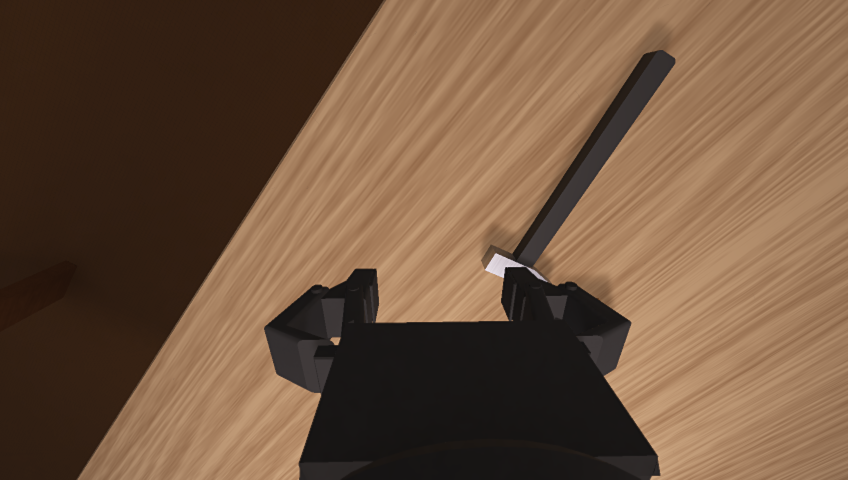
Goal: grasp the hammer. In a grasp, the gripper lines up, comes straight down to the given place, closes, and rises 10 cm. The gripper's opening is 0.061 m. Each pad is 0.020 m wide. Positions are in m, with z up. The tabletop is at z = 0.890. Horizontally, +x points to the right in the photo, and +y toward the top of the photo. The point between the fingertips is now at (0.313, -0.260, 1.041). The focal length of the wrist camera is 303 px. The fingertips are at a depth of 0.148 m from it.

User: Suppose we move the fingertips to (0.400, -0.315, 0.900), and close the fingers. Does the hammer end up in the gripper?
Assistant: No

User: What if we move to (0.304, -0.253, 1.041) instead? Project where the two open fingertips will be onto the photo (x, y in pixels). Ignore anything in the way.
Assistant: (359, 274) and (486, 273)

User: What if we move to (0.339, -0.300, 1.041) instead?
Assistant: (431, 348) and (543, 346)

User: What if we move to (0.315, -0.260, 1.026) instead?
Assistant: (386, 271) and (500, 269)

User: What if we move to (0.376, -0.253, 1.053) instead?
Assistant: (516, 287) and (651, 285)

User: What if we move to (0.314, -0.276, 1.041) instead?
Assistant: (382, 313) and (502, 311)

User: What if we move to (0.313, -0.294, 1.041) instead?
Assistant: (382, 340) and (495, 339)

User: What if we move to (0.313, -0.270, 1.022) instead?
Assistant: (383, 283) and (492, 282)

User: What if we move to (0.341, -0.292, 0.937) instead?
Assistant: (428, 250) and (500, 250)
